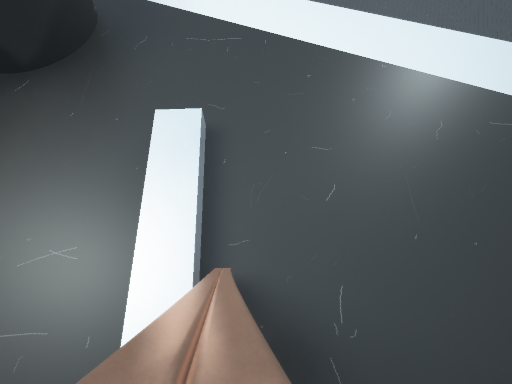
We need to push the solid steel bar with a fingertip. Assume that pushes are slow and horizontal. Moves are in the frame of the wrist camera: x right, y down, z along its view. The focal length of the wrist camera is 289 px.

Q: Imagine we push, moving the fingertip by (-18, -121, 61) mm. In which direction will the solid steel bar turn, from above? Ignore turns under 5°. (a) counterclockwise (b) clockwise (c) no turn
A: c
